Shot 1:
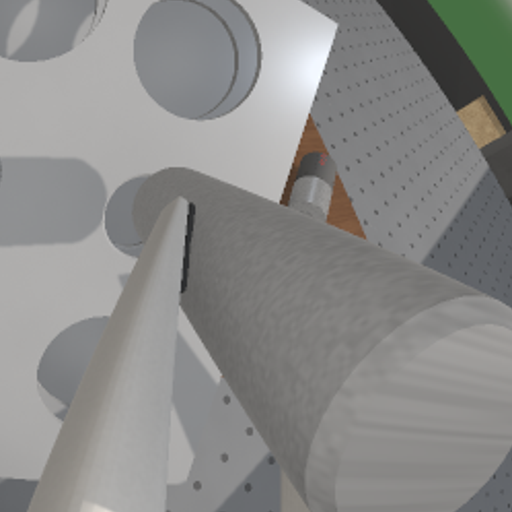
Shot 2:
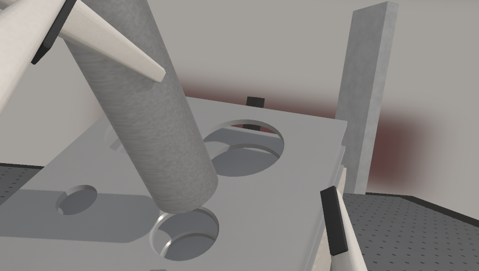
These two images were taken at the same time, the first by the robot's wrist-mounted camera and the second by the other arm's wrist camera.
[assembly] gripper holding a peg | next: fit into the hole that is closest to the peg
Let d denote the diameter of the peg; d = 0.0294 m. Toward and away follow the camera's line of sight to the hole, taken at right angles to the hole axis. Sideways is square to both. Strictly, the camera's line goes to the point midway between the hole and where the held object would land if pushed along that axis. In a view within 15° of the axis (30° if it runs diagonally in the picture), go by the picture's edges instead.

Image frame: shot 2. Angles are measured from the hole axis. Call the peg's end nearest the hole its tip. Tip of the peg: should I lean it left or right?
Left.
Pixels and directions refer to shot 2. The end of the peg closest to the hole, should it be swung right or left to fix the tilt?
It should be swung left.
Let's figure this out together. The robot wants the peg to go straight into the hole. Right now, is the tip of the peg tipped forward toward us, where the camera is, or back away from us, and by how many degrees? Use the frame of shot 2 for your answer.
Forward toward us, 3 degrees.
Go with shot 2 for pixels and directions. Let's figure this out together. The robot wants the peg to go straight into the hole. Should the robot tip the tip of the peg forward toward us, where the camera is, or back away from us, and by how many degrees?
Back away from us, 3 degrees.
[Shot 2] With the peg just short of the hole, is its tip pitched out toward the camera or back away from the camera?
Out toward the camera
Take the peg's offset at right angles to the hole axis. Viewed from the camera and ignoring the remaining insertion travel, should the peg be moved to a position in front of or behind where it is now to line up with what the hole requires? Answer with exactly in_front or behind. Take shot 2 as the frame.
in_front
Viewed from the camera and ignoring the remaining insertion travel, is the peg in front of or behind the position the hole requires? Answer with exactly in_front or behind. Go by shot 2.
behind
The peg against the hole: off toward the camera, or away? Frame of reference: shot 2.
away
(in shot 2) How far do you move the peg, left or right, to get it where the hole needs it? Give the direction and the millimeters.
6.0 mm left
